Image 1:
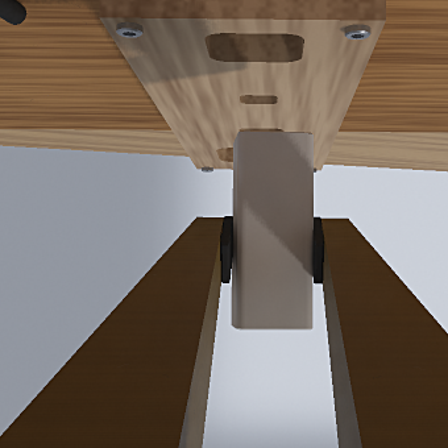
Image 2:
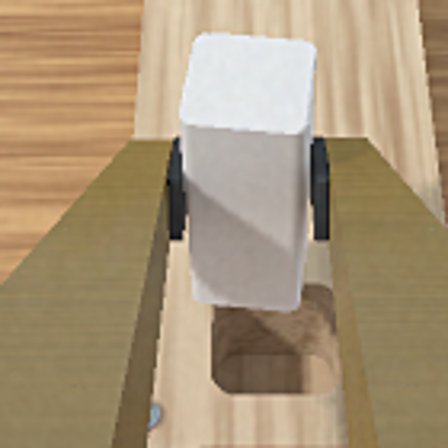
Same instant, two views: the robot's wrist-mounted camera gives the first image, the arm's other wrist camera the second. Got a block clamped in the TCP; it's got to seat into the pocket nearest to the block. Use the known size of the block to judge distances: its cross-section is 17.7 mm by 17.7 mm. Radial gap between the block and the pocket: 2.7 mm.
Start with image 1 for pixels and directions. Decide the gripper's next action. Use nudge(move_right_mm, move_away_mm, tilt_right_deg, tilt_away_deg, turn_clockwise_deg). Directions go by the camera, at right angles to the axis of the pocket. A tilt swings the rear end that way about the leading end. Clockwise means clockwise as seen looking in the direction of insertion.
nudge(-4.4, -1.1, 0, 0, -7)
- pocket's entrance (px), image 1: (255, 48)
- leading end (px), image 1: (272, 137)
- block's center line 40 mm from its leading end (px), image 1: (270, 305)
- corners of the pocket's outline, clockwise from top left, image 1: (202, 32), (305, 33), (301, 62), (210, 61)
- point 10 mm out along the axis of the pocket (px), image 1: (254, 89)
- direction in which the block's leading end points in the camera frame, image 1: [0.01, -1.00, 0.09]
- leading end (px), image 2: (251, 263)
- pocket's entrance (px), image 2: (276, 337)
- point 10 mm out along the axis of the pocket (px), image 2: (276, 307)
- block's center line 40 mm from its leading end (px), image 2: (249, 104)
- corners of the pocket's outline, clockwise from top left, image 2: (212, 282), (337, 282), (344, 394), (210, 395)
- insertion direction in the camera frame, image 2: [0.00, 0.65, 0.76]
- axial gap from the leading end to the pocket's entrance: 2.15 cm
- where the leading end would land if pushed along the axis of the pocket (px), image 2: (252, 331)
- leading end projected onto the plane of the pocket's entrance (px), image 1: (273, 50)
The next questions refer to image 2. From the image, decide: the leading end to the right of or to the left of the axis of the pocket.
left
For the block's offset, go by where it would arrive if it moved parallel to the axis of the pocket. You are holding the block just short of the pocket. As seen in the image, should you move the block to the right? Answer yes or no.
Yes
